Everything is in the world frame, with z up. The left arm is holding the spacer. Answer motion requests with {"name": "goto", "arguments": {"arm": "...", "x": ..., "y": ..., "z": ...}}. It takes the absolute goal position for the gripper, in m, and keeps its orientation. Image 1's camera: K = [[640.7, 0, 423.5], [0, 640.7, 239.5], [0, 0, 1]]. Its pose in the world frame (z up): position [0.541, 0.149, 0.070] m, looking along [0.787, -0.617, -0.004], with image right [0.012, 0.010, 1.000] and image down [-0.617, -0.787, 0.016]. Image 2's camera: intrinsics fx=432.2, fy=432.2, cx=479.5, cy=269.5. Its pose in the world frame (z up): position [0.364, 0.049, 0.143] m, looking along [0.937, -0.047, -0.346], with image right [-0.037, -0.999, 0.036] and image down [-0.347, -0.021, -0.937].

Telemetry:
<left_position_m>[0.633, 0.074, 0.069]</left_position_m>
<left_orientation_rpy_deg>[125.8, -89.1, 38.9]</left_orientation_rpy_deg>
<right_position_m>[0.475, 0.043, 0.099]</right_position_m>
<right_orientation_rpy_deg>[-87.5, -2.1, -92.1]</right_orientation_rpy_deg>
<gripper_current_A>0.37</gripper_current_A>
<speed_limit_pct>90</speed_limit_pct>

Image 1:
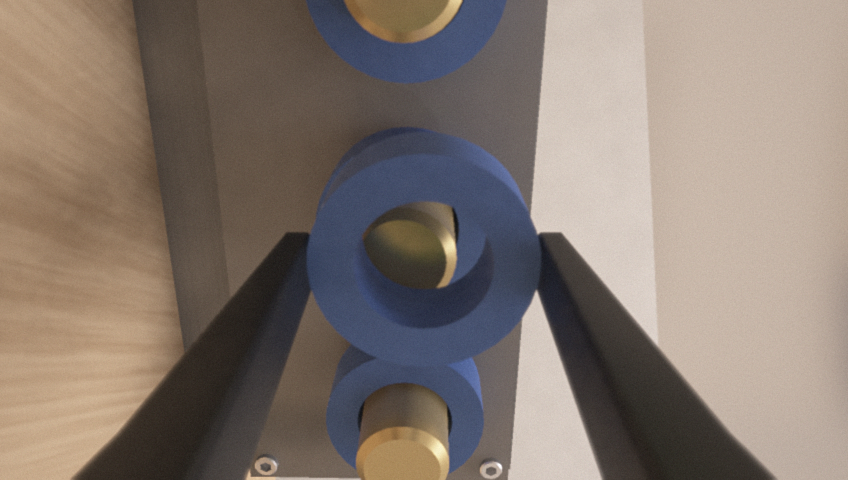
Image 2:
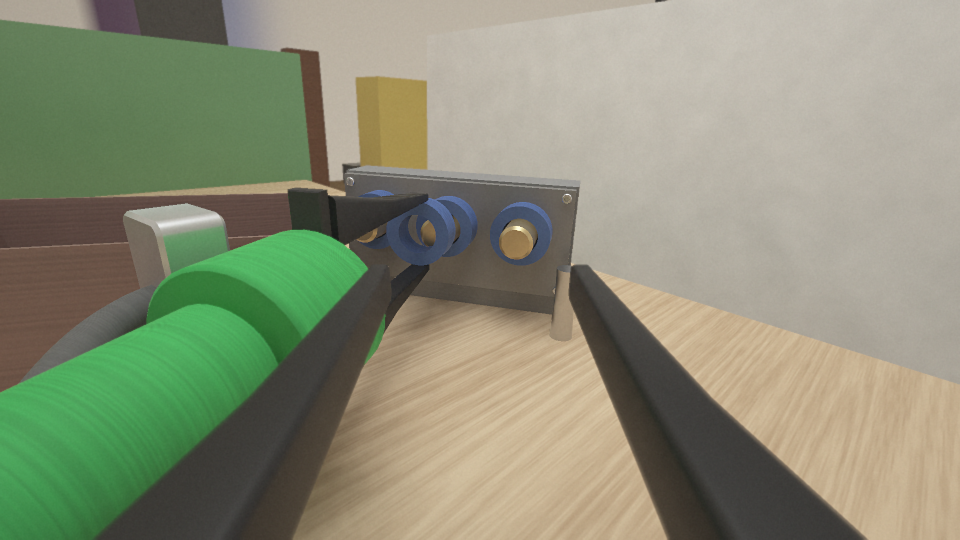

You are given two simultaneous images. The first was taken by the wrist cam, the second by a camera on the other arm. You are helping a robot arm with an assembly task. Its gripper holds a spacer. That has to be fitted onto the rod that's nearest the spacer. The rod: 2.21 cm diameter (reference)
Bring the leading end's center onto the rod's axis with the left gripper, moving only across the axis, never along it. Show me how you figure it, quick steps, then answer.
Now at [0.633, 0.074, 0.069]
Move by [-0.002, -0.006, -0.004]
x: 0.633 - 0.002 = 0.631
y: 0.074 - 0.006 = 0.068
z: 0.069 - 0.004 = 0.065
Answer: {"name": "goto", "arguments": {"arm": "left", "x": 0.631, "y": 0.068, "z": 0.065}}

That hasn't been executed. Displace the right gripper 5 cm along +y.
{"name": "goto", "arguments": {"arm": "right", "x": 0.475, "y": 0.093, "z": 0.099}}
